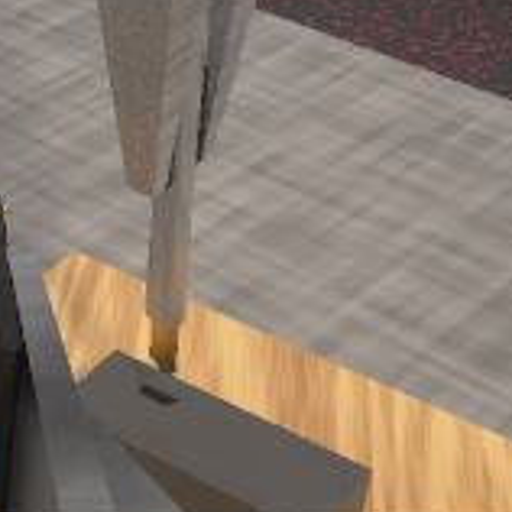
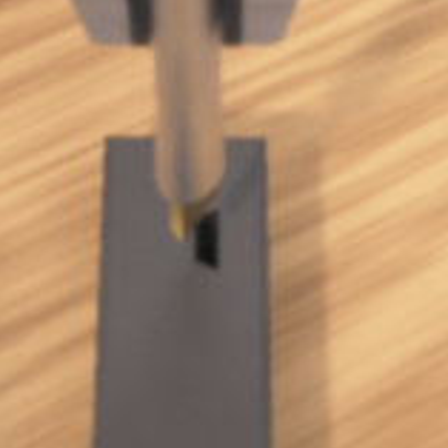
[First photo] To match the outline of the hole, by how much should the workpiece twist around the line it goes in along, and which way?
Anticlockwise, 31°.

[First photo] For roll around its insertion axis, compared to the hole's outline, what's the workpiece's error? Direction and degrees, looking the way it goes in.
Clockwise 31°

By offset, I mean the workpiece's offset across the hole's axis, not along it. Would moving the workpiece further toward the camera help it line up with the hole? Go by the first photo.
No
